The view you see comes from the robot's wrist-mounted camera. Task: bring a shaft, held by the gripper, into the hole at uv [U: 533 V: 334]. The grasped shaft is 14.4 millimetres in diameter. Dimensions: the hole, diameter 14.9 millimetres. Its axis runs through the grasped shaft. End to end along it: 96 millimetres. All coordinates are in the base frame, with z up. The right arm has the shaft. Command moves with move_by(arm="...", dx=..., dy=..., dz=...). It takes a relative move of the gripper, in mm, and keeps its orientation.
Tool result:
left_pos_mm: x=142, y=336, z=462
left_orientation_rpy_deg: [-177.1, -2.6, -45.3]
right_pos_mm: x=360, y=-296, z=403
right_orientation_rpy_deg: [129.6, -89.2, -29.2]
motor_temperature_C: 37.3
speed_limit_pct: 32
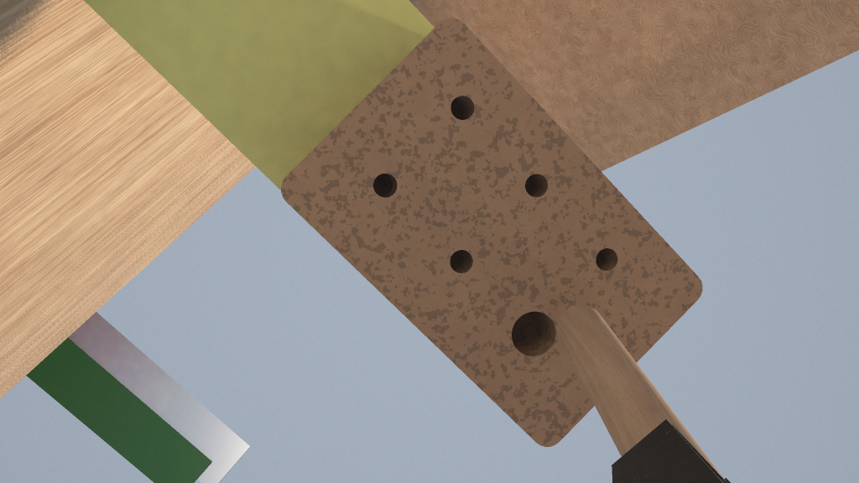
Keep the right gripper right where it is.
move_by(arm="right", dx=0, dy=0, dz=0)
